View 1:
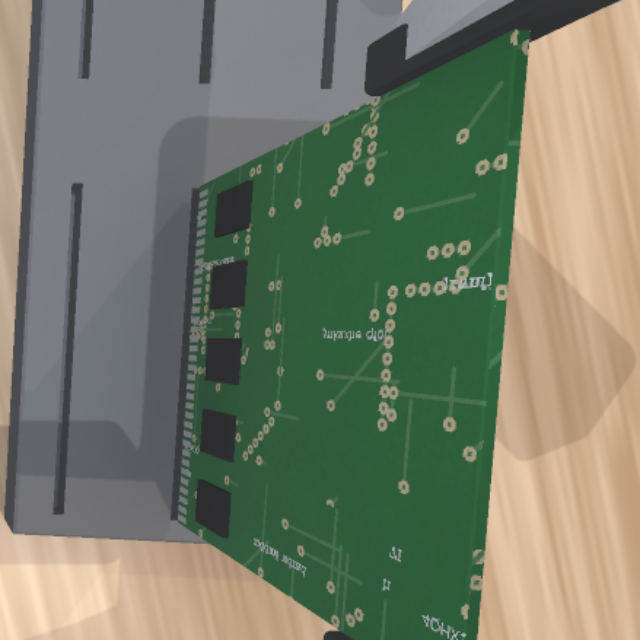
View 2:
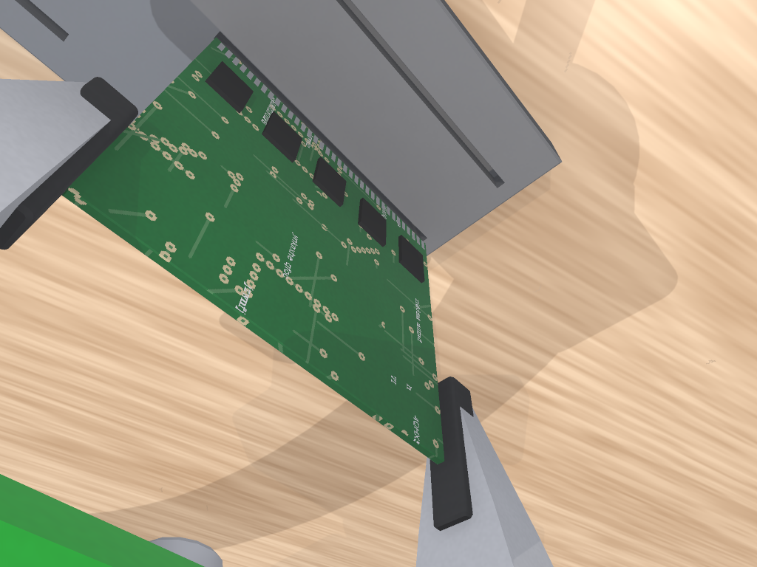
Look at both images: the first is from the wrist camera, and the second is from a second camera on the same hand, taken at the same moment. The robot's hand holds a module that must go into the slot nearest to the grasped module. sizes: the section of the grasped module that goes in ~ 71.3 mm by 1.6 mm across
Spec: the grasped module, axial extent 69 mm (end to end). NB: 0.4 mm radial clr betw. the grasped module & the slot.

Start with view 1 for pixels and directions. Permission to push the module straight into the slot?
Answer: Yes. It's lined up and straight, so slide it straight in.
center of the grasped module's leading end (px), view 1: (191, 356)
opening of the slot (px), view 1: (186, 356)
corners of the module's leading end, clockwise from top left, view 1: (198, 193), (206, 193), (185, 515), (177, 515)
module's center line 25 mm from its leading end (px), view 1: (258, 360)
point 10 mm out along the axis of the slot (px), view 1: (209, 357)
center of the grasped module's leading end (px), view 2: (330, 154)
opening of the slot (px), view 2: (332, 149)
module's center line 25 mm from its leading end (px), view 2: (320, 204)
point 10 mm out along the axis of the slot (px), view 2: (328, 167)
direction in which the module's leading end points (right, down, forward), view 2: [0.02, -0.61, 0.79]
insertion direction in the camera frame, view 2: [0.02, -0.61, 0.79]
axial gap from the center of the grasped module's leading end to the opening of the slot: 2.7 mm
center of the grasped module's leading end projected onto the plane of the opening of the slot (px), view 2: (331, 149)
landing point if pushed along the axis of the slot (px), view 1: (186, 355)
